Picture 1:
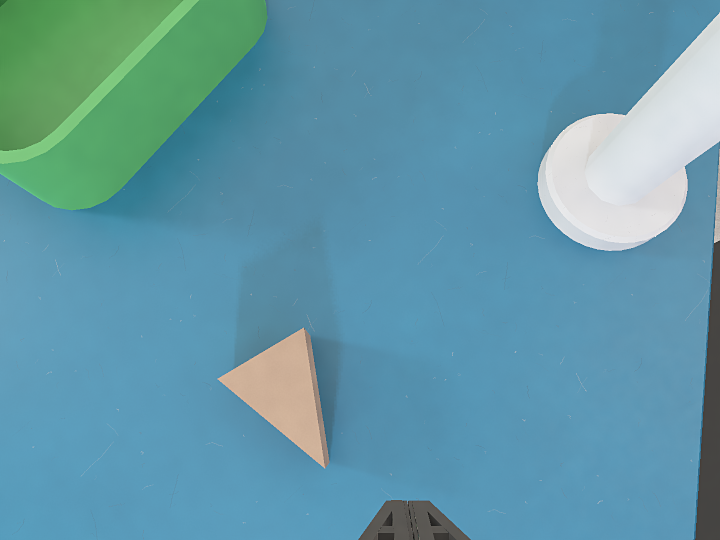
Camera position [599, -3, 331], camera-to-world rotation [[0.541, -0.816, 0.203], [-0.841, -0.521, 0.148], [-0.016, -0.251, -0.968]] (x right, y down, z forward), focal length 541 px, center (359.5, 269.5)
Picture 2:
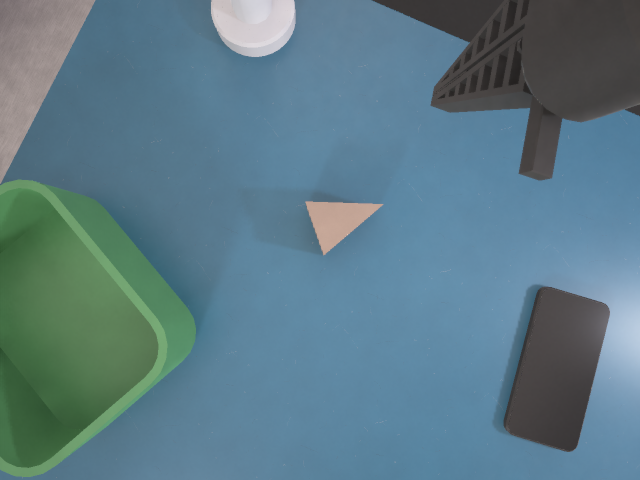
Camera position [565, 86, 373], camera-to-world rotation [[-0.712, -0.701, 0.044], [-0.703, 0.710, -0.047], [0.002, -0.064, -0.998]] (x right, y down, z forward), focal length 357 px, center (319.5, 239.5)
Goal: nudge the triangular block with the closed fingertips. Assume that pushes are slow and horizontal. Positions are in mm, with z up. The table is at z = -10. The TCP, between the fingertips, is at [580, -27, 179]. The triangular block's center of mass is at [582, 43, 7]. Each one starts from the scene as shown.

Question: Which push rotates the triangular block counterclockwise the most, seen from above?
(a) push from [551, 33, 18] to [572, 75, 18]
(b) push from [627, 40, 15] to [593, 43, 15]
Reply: (b)

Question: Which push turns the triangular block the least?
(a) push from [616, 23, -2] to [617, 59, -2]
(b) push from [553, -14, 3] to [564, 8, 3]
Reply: (b)

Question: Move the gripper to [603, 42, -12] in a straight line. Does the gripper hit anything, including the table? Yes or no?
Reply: Yes

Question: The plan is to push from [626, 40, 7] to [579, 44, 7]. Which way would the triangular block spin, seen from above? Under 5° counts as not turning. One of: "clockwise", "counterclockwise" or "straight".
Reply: counterclockwise

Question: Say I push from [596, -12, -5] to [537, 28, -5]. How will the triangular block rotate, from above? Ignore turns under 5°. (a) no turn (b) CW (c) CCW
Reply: b

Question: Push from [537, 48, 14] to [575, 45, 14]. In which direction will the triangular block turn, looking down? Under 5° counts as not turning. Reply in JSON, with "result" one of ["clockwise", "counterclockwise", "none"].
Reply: {"result": "none"}
